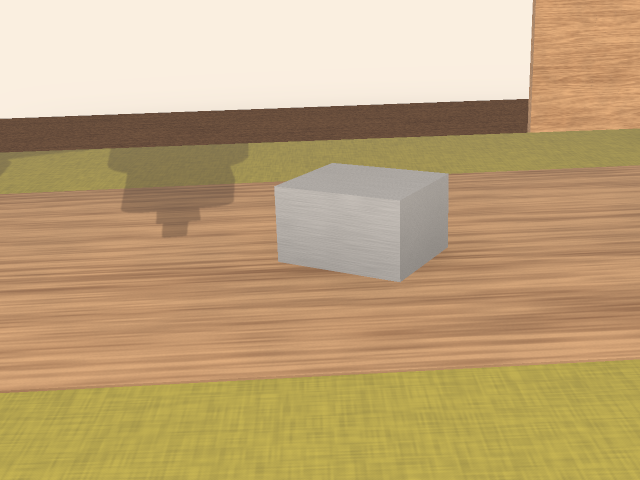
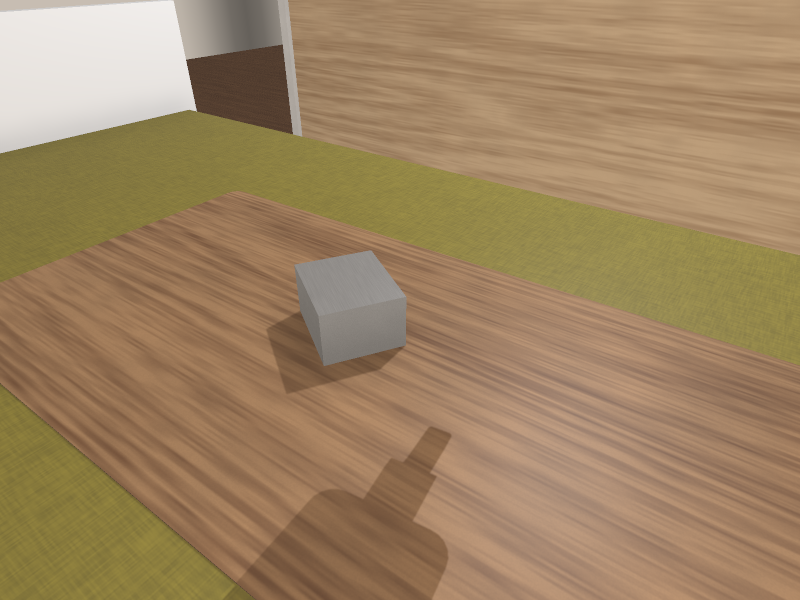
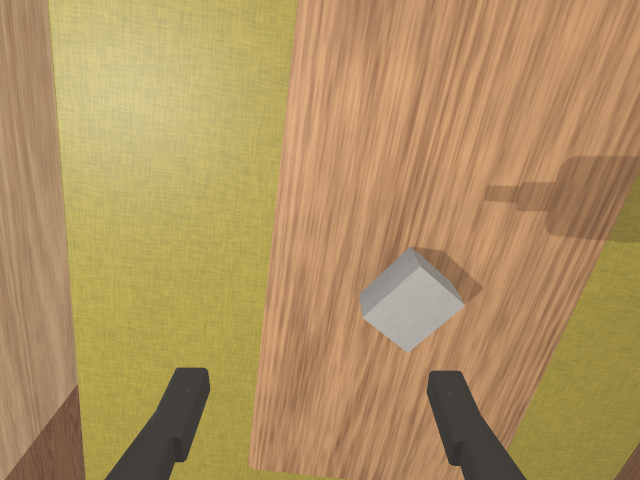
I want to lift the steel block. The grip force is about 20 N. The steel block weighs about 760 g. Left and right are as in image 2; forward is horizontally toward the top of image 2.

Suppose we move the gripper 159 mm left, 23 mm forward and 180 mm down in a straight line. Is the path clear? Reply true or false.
true
